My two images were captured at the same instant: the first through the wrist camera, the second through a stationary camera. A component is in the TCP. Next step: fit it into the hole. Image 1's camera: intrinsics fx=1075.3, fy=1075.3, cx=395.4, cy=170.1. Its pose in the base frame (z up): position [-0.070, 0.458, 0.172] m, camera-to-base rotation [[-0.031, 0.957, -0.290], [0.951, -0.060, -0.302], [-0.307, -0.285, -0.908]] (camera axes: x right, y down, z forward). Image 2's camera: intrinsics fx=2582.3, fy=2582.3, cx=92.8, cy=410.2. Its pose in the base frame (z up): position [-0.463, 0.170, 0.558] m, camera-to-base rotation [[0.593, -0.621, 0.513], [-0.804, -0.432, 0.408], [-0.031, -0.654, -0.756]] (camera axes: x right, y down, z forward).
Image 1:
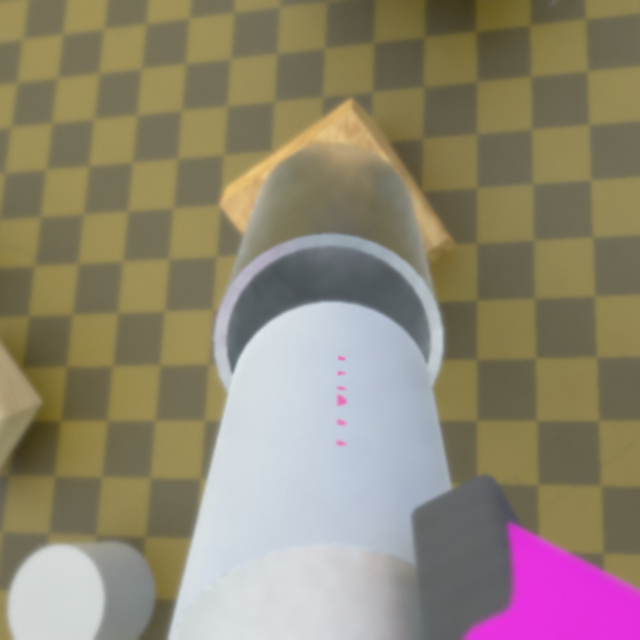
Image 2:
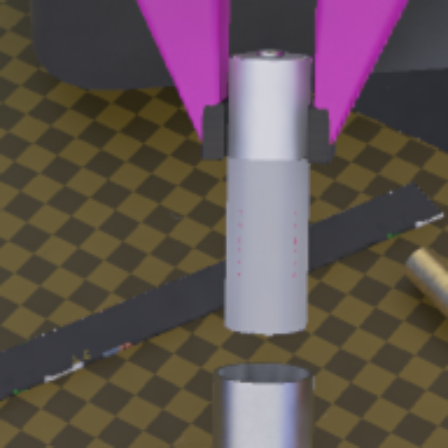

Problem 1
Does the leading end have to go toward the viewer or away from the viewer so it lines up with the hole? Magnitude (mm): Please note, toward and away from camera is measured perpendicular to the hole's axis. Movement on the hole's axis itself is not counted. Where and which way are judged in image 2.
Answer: Toward, 1 mm

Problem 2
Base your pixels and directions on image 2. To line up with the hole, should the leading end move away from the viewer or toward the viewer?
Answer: Toward

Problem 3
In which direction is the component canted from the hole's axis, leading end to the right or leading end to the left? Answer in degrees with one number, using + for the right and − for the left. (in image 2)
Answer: 0

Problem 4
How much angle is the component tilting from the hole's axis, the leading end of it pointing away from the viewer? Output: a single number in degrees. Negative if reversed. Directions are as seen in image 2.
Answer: 0

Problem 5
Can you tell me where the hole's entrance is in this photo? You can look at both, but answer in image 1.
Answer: x=329, y=343

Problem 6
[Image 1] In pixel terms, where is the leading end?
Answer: x=331, y=395

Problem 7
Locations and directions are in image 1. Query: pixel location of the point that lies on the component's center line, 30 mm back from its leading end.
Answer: x=327, y=559

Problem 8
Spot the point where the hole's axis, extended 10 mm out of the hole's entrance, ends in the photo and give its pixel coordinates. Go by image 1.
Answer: x=327, y=379

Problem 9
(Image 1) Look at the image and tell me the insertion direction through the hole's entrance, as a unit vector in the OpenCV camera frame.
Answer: [-0.04, -0.22, 0.97]

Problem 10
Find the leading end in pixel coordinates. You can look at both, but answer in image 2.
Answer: x=265, y=327

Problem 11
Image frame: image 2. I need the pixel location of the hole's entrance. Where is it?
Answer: x=263, y=372

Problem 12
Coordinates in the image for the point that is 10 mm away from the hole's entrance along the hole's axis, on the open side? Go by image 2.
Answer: x=264, y=335

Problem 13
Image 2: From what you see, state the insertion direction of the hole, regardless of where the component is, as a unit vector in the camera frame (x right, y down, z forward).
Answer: [-0.01, 0.97, 0.23]

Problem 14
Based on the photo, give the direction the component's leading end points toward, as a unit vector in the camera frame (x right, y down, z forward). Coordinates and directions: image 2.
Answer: [0.00, 0.97, 0.22]

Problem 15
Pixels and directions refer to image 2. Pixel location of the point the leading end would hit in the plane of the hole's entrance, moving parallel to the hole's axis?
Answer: x=264, y=372

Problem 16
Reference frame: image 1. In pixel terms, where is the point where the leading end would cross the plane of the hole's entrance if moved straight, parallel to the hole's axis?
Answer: x=333, y=351

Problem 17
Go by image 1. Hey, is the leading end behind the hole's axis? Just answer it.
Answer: Yes

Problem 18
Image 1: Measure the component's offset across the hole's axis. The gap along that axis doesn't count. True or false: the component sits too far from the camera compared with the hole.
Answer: True
